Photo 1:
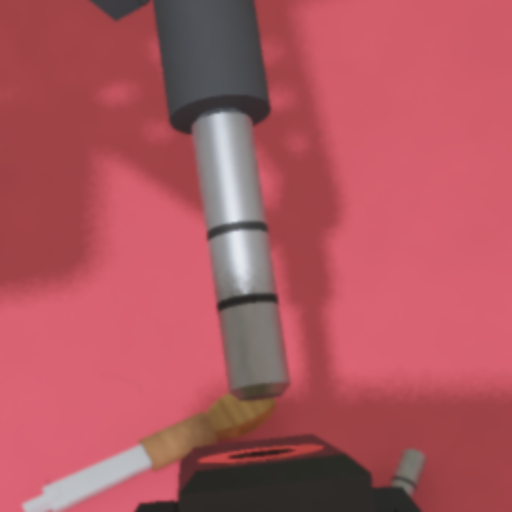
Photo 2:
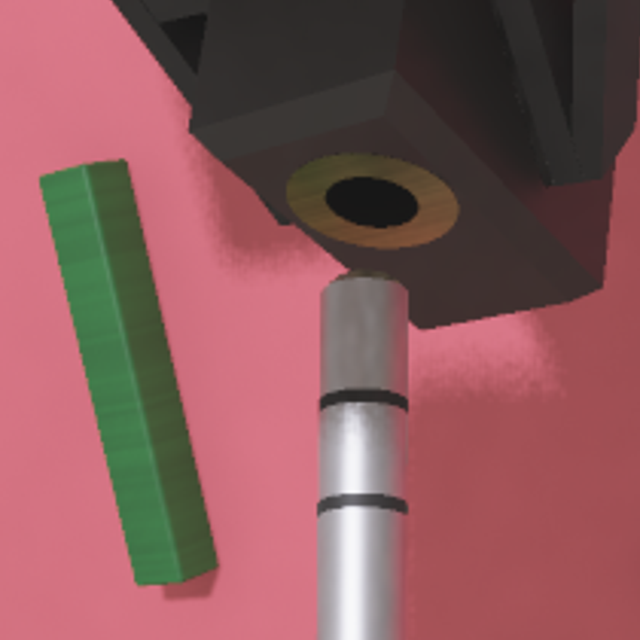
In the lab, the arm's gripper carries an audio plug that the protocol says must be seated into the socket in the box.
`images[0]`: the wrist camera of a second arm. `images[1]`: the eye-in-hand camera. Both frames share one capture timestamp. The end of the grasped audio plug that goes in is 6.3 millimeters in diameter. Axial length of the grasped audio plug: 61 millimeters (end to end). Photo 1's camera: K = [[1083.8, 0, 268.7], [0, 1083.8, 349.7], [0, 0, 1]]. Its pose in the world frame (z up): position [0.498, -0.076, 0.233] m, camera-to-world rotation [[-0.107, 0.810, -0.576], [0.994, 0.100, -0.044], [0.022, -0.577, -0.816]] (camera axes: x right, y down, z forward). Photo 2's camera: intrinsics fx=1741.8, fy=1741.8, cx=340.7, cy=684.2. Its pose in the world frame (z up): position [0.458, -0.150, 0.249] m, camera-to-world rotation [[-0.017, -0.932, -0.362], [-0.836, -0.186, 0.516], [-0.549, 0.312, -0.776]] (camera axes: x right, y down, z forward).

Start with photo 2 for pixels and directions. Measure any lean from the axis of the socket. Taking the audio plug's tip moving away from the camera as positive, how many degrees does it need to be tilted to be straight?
7°
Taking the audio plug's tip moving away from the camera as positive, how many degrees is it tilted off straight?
-7°
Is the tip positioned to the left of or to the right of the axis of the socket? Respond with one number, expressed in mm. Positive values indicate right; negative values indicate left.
0
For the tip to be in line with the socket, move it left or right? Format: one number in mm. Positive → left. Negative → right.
0
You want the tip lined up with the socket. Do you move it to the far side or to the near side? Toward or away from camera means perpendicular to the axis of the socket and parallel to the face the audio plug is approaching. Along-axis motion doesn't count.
Near side
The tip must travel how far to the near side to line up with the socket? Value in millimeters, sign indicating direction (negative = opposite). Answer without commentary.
+1
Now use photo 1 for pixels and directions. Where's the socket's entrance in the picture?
(261, 454)
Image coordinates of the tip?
(261, 397)
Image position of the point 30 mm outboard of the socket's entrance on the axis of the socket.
(228, 153)
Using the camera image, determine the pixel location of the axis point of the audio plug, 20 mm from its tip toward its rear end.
(233, 207)
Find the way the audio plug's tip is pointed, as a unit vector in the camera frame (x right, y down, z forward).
[0.14, 0.98, -0.17]
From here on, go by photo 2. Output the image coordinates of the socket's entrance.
(372, 202)
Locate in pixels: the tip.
(364, 281)
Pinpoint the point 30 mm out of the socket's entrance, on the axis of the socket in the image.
(318, 594)
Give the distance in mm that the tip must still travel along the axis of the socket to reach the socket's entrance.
6 mm
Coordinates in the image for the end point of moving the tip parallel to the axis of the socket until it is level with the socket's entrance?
(374, 213)
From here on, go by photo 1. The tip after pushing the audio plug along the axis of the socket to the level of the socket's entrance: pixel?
(267, 452)
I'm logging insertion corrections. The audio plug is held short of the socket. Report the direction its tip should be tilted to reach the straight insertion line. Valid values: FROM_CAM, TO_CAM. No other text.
FROM_CAM
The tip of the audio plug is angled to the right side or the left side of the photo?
It is angled to the right side.
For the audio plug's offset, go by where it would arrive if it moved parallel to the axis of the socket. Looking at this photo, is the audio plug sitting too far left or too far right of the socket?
It's sitting too far right.
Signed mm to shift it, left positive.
1 mm
